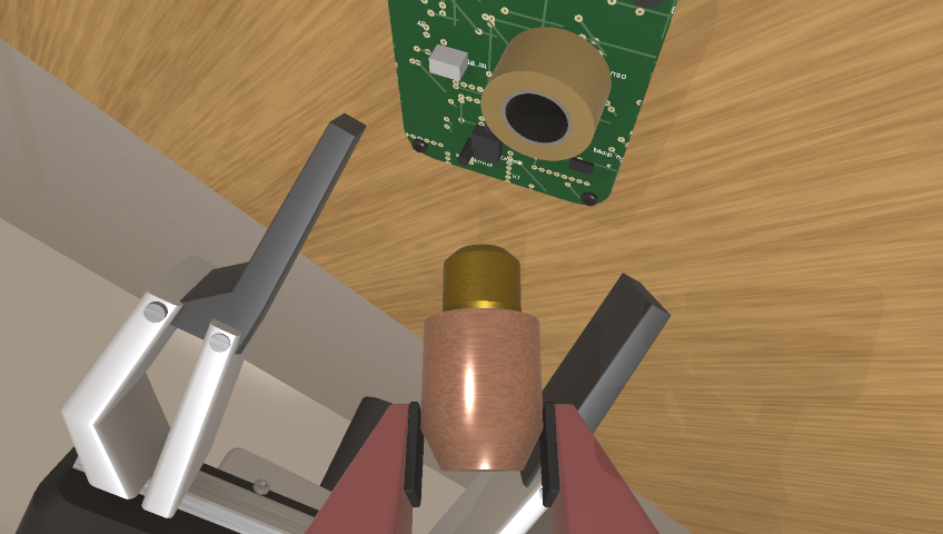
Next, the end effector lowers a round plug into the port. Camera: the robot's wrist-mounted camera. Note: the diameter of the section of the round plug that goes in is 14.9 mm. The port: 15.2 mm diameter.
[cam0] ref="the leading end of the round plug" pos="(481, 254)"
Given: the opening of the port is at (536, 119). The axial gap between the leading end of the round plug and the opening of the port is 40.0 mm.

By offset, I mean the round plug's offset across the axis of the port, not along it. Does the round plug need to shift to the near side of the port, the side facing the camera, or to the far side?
far
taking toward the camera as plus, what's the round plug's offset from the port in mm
+3 mm
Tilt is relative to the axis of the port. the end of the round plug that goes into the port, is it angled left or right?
left
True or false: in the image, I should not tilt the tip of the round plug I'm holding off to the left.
True
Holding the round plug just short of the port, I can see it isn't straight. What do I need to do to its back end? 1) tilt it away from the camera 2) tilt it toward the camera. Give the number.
2
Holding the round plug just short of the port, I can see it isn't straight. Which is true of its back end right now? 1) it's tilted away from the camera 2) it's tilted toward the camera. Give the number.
1
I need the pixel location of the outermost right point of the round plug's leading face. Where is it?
(507, 255)
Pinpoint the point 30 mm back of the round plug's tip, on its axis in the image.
(481, 411)
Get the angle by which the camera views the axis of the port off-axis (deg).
48 deg
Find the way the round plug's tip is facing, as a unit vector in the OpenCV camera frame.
[0.00, -0.94, 0.35]
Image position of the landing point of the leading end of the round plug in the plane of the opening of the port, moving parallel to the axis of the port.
(544, 112)
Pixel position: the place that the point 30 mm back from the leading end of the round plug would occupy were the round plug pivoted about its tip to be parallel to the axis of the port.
(420, 394)
